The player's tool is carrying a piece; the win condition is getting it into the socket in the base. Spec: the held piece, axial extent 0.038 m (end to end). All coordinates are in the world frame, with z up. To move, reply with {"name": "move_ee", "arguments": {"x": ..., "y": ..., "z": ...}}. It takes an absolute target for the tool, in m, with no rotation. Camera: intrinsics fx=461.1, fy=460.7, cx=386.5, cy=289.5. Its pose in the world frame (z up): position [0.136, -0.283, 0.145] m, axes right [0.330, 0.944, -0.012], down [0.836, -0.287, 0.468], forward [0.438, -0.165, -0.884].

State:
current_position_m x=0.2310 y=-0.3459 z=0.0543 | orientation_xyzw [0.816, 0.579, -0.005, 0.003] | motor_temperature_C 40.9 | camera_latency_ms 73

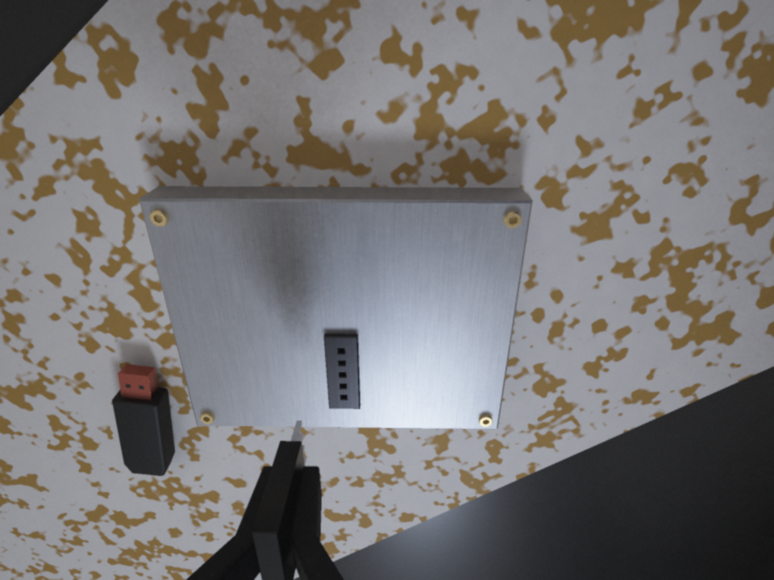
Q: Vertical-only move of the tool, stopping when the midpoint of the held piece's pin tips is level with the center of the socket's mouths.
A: {"name": "move_ee", "arguments": {"x": 0.2310, "y": -0.3459, "z": 0.0289}}
